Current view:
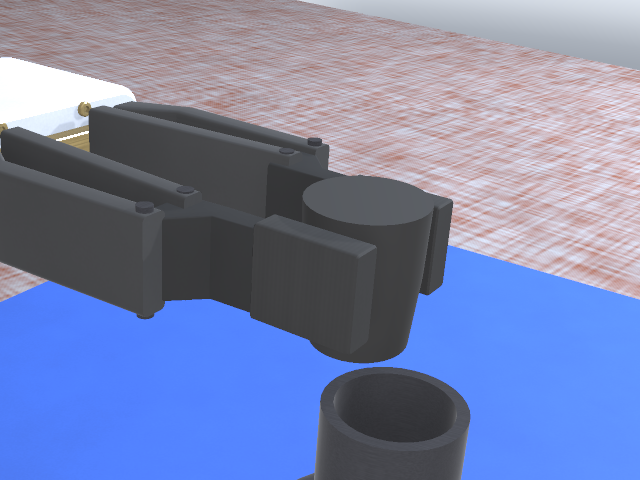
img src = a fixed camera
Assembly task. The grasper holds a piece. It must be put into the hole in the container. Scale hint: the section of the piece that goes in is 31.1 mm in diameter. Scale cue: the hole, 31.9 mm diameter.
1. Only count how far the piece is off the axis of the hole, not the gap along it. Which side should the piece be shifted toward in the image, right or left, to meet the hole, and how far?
Right, 11.7 mm
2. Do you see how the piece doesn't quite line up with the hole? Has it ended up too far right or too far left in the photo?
It's ended up too far left.
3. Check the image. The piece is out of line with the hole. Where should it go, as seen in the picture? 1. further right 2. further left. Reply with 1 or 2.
1
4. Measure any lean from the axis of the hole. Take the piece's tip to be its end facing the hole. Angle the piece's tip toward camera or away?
toward
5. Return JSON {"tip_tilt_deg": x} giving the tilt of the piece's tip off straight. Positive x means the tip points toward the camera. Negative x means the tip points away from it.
{"tip_tilt_deg": -2}
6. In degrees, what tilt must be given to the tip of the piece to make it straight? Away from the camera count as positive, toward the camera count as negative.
-2°
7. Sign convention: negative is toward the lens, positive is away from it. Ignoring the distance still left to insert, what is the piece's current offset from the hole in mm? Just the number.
14.7
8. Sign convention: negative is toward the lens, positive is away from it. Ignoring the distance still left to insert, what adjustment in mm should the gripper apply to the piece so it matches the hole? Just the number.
-14.7
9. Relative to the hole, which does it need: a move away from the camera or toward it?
toward
